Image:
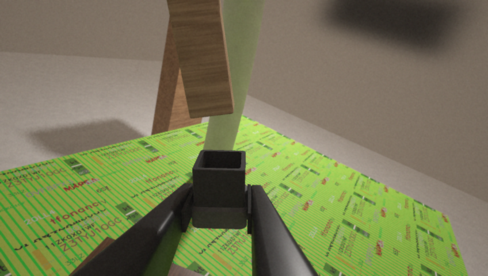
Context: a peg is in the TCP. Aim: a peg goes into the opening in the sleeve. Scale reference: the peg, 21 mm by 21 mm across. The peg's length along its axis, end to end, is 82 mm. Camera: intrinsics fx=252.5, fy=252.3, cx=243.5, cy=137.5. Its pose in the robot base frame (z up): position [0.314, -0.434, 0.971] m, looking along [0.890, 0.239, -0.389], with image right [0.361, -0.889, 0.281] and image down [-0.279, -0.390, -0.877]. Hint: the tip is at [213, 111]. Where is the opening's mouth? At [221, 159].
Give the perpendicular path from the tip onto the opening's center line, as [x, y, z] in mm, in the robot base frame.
[1.1, -3.2, 0.9]
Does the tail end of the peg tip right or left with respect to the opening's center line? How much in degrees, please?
Left, 8.1°
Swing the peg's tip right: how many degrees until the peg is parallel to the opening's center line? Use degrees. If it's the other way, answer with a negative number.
-8.1
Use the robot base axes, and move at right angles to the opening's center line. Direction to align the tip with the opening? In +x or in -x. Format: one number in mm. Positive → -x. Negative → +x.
-1.1
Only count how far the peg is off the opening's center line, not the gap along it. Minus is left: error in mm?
-3.5 mm
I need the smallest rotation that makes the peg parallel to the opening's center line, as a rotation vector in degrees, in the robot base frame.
[8, 3, -1]
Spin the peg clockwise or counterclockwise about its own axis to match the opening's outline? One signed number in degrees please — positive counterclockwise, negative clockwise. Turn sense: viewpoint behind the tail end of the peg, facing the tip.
-1.4
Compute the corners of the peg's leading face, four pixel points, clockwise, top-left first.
[196, 109], [234, 104], [233, 113], [189, 119]
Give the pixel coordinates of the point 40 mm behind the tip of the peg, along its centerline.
[199, 26]
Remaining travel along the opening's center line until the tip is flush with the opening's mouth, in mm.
26.6 mm
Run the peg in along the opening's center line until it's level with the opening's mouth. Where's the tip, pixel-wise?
[214, 158]
